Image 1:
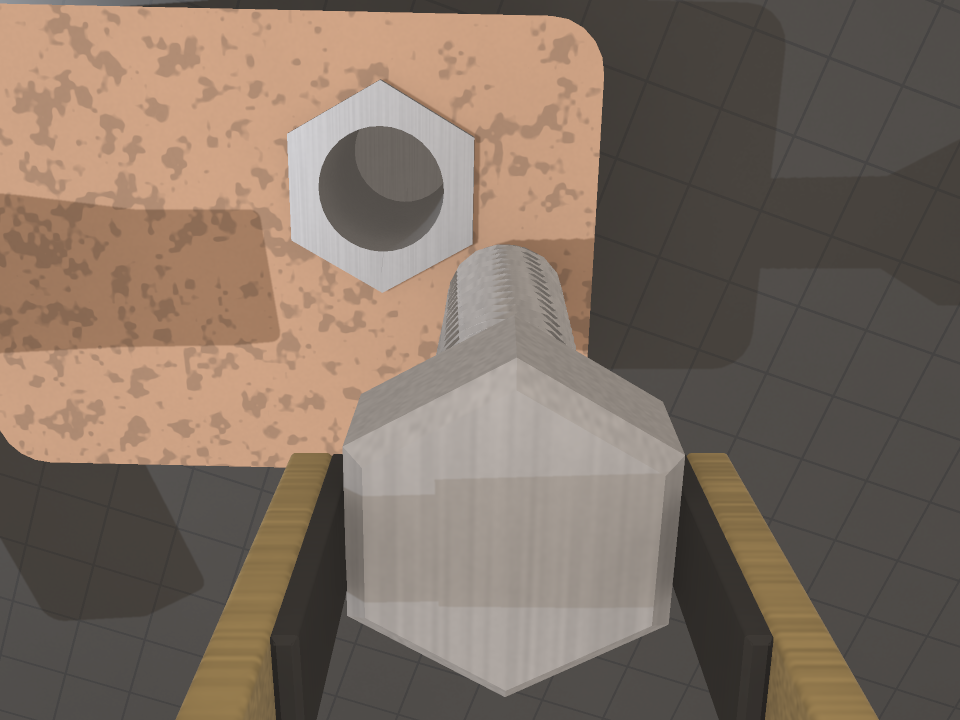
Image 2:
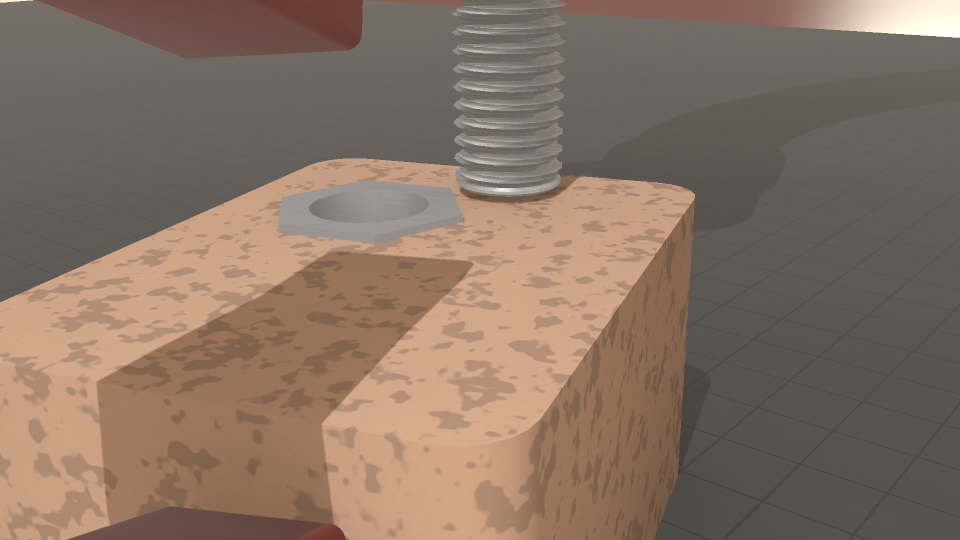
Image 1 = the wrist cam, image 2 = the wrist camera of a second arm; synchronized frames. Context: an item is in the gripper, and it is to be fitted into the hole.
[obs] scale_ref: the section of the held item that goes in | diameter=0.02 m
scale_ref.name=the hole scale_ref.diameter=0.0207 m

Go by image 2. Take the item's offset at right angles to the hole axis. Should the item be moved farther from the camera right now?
No
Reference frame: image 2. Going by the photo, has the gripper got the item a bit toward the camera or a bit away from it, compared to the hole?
A bit away from the camera, 12 mm.
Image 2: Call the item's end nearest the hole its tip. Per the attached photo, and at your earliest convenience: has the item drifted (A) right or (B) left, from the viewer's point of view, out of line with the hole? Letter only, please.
A
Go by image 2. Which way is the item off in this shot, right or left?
It's off to the right.
